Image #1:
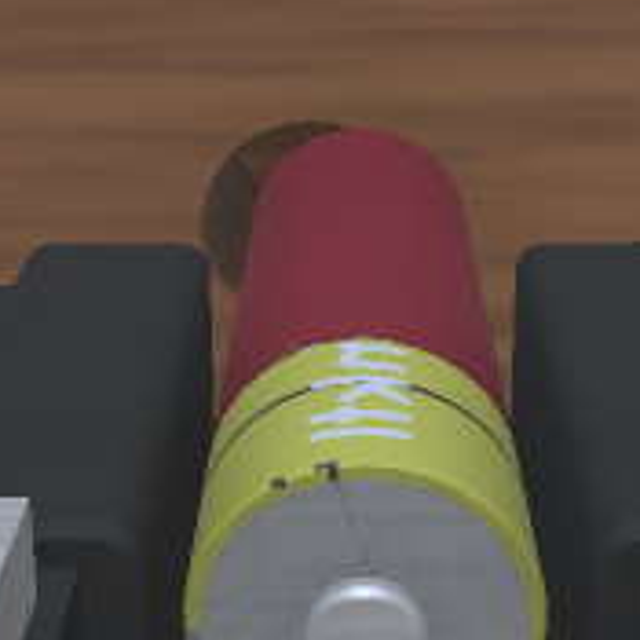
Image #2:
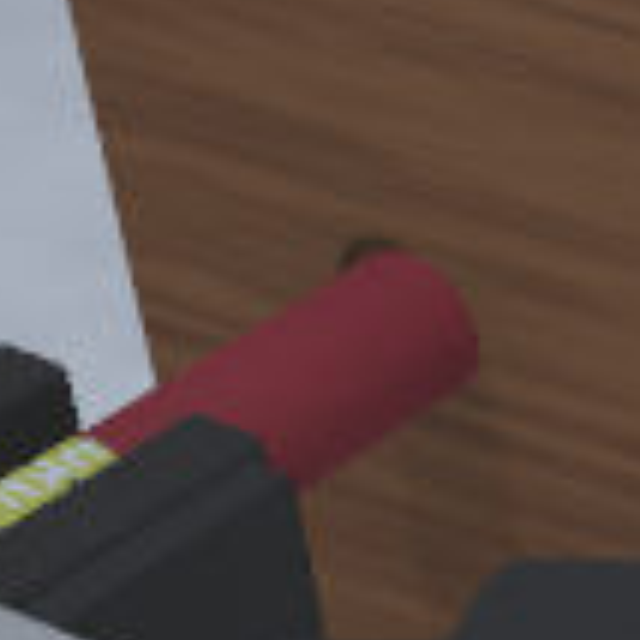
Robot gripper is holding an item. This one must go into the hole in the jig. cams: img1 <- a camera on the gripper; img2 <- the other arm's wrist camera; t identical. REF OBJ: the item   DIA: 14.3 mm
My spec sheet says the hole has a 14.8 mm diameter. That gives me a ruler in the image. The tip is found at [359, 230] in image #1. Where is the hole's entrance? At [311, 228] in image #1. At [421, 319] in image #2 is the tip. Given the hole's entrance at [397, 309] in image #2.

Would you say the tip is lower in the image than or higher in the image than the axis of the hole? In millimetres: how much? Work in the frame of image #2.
lower, 2 mm

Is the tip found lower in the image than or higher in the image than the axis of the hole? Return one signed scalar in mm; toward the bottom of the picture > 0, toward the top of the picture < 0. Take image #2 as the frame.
+2

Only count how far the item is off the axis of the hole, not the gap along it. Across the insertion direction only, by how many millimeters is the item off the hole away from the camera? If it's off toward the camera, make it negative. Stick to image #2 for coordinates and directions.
-3 mm

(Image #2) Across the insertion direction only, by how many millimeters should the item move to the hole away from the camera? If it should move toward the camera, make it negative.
+3 mm
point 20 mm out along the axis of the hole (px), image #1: [303, 338]
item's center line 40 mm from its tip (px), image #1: [363, 509]
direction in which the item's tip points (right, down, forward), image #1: [0.02, -0.34, 0.94]
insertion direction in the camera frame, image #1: [0.02, -0.34, 0.94]
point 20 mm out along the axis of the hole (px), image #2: [238, 407]
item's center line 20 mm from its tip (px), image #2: [263, 420]
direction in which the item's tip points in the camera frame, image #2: [0.54, -0.50, 0.67]
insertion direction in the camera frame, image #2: [0.54, -0.50, 0.68]
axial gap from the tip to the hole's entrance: 0 mm
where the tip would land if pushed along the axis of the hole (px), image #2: [423, 319]
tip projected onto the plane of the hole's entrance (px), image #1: [359, 229]
